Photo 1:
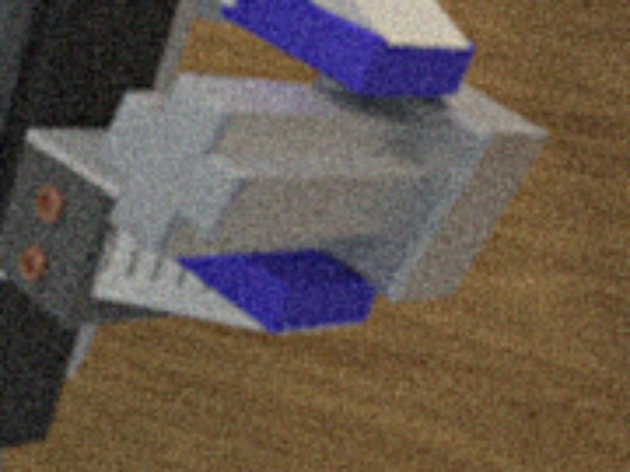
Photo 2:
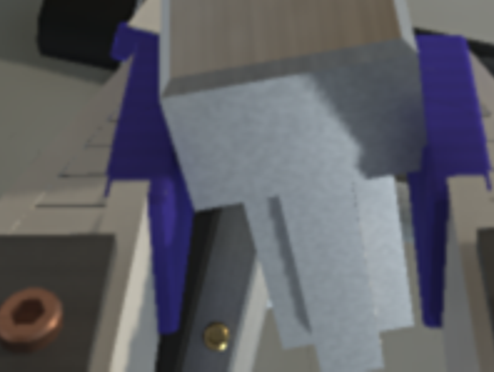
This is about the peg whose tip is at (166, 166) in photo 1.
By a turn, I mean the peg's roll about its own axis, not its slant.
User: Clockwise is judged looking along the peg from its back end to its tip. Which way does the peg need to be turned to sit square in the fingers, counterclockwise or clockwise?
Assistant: clockwise

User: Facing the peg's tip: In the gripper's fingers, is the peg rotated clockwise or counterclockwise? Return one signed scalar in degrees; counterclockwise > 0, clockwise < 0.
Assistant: -6

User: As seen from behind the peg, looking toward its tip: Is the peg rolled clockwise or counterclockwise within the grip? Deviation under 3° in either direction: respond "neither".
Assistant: counterclockwise
